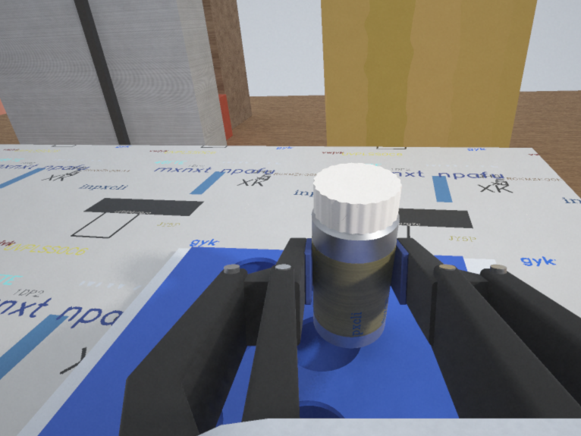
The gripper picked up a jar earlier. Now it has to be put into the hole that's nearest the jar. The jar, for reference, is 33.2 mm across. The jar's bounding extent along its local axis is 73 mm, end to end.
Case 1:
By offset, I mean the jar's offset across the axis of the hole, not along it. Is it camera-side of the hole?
No.
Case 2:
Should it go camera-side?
Yes.
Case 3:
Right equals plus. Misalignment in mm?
12 mm
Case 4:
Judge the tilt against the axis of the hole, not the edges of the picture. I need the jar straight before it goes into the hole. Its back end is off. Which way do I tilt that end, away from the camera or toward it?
Away from the camera.
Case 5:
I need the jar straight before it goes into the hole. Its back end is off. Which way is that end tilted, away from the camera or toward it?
Toward the camera.
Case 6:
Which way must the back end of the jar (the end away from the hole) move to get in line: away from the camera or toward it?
Away from the camera
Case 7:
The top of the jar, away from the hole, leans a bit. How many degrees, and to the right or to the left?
3° to the right
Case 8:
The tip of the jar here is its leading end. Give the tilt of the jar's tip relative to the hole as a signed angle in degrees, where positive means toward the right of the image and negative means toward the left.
-3°
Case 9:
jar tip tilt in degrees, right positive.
-3
